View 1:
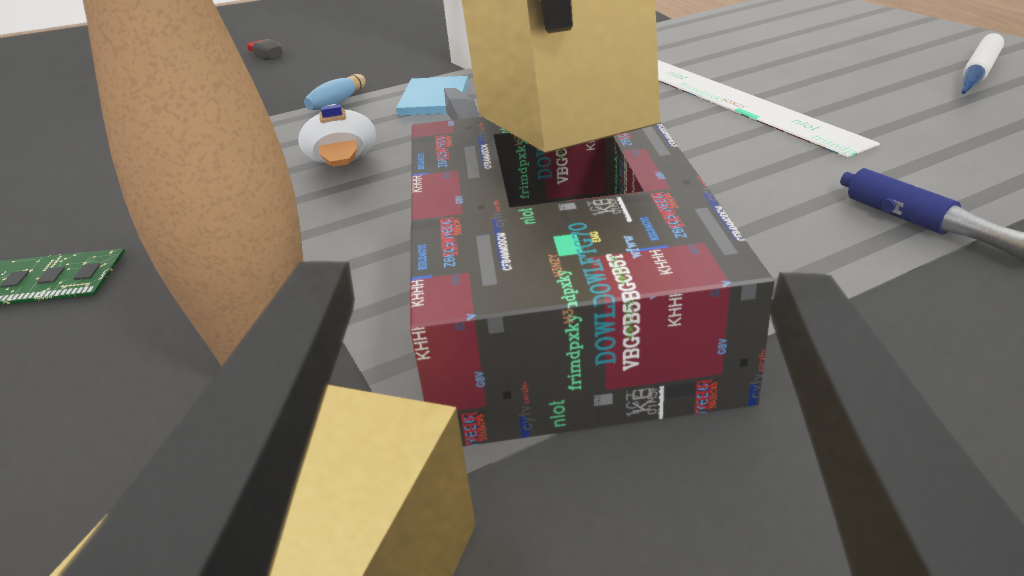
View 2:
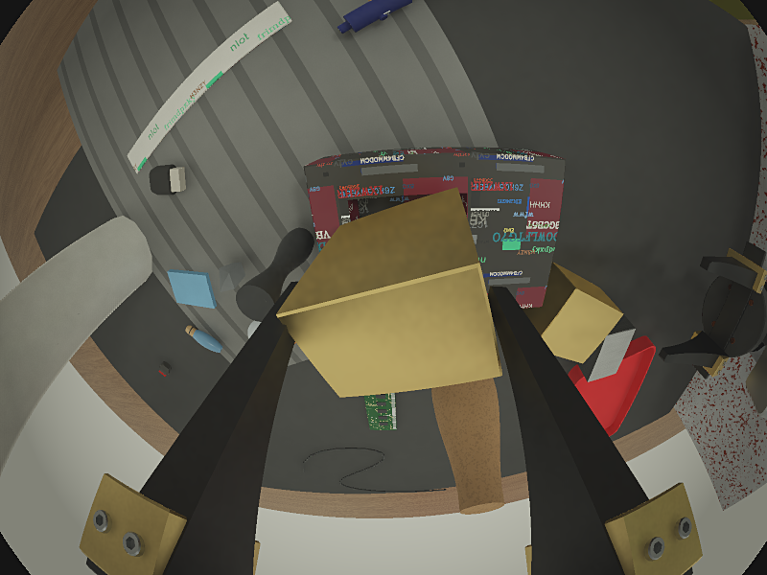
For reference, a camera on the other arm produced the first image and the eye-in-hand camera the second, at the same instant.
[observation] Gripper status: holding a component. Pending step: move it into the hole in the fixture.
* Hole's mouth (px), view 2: [410, 235]

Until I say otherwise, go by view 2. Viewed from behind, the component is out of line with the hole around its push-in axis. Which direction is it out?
Counterclockwise

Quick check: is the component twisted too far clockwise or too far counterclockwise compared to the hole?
counterclockwise

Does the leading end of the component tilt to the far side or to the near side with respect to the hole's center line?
Near side

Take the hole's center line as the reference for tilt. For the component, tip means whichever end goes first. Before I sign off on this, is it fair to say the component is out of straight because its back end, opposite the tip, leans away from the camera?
Yes

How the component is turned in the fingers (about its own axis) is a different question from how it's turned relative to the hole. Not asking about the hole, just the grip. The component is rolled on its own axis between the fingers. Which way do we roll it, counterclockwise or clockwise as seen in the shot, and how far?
Clockwise, 22.7°
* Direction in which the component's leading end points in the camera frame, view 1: [0.12, 0.88, 0.45]
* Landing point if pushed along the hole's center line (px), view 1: [565, 159]
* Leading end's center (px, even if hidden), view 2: [411, 244]
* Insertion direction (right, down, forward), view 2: [0.04, -0.53, 0.85]
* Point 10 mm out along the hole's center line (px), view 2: [410, 243]
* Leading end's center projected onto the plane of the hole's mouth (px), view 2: [409, 233]
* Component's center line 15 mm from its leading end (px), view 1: [559, 74]
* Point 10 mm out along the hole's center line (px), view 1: [560, 132]

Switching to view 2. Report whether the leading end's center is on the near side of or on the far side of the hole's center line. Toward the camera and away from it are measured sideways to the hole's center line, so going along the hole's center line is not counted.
Near side

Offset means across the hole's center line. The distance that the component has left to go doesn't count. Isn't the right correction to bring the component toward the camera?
No
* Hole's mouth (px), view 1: [561, 160]

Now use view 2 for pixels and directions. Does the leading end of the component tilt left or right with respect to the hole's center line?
Right
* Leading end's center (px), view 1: [563, 120]
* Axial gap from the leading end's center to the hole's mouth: 14 mm

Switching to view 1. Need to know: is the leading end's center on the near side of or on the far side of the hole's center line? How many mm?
0 mm

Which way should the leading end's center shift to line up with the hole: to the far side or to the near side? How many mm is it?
0 mm
